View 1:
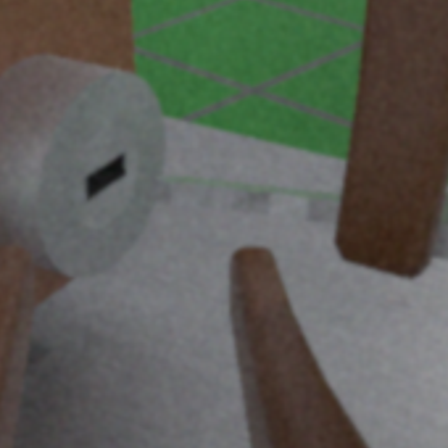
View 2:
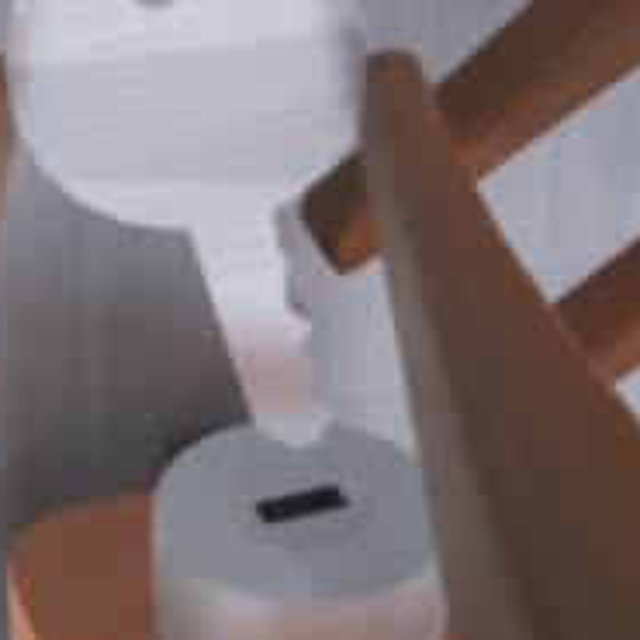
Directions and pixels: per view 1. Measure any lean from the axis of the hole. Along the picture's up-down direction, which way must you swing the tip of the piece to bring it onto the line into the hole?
Upward

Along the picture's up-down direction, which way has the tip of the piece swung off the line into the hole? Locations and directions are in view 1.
Downward

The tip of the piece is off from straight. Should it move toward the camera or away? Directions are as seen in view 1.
away
